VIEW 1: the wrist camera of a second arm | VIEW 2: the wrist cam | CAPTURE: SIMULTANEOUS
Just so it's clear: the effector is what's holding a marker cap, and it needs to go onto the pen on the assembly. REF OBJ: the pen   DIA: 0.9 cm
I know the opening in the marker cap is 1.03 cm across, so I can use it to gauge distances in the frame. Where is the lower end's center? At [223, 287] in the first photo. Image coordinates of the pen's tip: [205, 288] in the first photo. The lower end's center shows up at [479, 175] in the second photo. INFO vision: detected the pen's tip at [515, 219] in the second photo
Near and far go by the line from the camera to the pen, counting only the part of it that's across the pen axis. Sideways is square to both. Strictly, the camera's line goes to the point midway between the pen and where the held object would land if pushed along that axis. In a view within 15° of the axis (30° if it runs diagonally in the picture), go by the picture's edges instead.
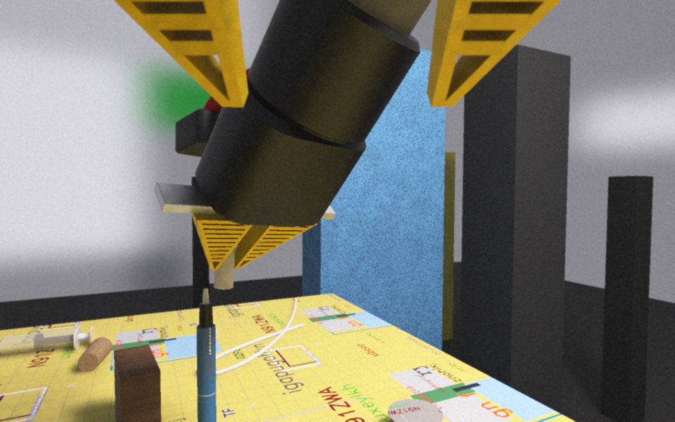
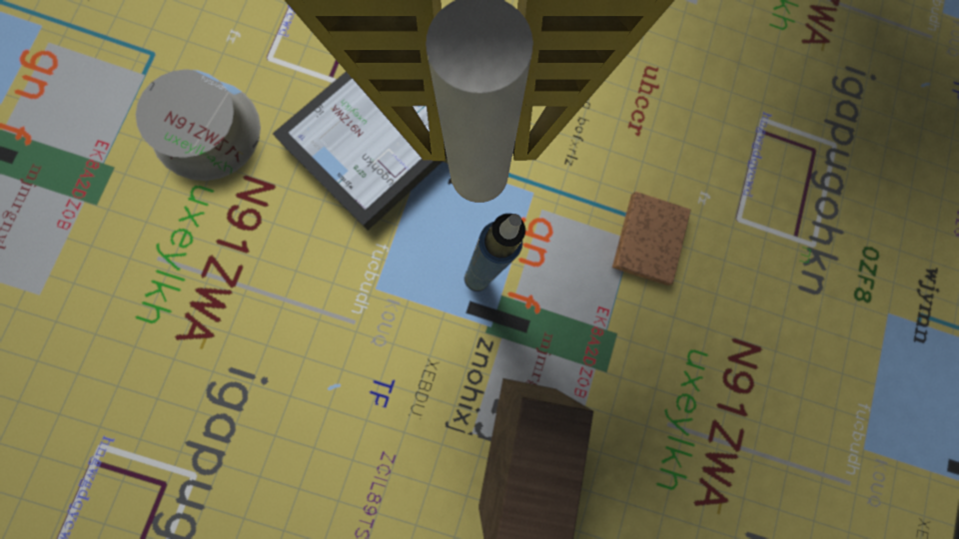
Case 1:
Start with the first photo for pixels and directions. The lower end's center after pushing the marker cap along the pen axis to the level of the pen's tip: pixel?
[223, 289]

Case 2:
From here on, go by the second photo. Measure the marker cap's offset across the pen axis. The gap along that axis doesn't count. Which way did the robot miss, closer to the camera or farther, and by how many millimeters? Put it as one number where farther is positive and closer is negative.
+5.8 mm

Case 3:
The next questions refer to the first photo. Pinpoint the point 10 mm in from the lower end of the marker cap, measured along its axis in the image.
[224, 272]

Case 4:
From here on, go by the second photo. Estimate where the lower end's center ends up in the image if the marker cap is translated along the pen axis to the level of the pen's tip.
[479, 177]

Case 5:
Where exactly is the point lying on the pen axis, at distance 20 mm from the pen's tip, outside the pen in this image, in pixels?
[534, 191]

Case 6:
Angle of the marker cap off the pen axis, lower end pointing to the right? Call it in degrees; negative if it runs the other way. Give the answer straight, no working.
4

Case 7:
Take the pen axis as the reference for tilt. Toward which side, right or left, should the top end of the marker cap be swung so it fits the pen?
right

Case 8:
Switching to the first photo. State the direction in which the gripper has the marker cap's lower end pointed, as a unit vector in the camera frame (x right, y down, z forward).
[-0.06, 1.00, 0.00]

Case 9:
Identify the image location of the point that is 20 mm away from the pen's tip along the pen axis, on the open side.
[205, 258]

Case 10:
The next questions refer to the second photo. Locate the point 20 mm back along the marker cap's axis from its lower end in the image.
[479, 133]

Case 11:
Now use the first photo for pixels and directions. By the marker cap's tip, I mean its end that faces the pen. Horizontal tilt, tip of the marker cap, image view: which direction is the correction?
Right
